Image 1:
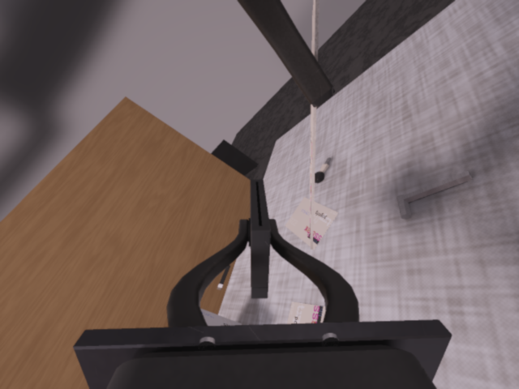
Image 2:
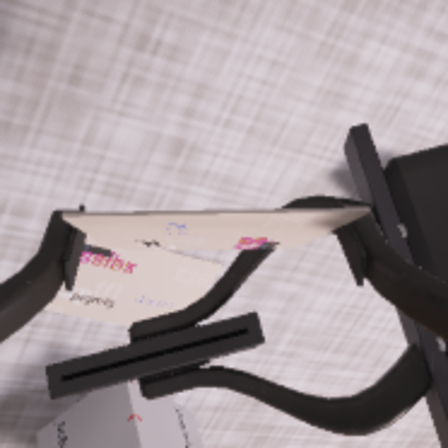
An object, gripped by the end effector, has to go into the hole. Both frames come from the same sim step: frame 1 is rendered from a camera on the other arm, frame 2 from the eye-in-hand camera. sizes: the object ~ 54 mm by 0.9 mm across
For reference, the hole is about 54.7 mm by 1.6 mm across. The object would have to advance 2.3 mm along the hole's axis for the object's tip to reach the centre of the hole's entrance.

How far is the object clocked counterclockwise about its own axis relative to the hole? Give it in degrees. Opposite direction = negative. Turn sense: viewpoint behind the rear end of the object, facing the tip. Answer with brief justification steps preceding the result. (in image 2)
Across its tip, its midline runs from (117, 249) to (291, 246)
Matched to the hole, that would run from (119, 269) to (288, 227)
So it's rolled about 13° clockwise
Final answer: -13
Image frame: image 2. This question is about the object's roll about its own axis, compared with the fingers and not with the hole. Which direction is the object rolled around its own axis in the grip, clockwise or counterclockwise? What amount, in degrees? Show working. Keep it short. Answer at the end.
Across its tip, its midline runs from (117, 249) to (291, 246)
Square in the fingers, that would run from (117, 249) to (291, 246)
So it's rolled about 0°
Final answer: 0°
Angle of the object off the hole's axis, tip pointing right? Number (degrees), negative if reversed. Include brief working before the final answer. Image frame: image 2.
Tip at (204, 248)
50 mm back along its center line: (210, 231)
If it were straight, that would be at (204, 211)
The difference has a component of 5.7 px right
At about 4.43 px/mm, that's 5.7 / 4.43 = 1.3 mm
Its rear end leans asin(1.3 / 50) = 1° that way, so its tip points left
Final answer: -1
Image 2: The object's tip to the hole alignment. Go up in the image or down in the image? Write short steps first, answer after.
Tip at (204, 248), hole at (155, 354)
Gap along the axis ≈ 2.3 mm
Pushed straight in, it lands at (204, 249)
Its miss has a component of 105.0 px up in the image
Scale that way ≈ 3.54 px/mm
Offset = 105.0 / 3.54 = 29.7 mm
Final answer: down
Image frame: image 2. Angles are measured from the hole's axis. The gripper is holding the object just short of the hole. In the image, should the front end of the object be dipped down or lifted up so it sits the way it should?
down
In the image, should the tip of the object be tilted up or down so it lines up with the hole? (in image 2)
down
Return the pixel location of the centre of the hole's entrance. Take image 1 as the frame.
(258, 199)
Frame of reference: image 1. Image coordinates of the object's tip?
(310, 214)
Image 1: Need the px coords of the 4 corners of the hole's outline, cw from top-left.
(255, 181), (258, 181), (262, 225), (258, 225)
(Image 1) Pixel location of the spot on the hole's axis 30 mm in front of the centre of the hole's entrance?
(259, 148)
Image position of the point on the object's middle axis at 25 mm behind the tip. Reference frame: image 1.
(311, 167)
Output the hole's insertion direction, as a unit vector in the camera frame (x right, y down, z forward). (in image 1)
[-0.02, 0.90, 0.44]
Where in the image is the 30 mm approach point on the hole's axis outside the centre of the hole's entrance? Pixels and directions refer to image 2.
(147, 351)
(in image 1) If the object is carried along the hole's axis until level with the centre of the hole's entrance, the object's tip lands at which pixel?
(310, 218)
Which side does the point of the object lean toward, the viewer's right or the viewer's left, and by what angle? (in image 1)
The viewer's right, 5°
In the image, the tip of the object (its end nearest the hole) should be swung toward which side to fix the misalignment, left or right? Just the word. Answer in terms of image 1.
left
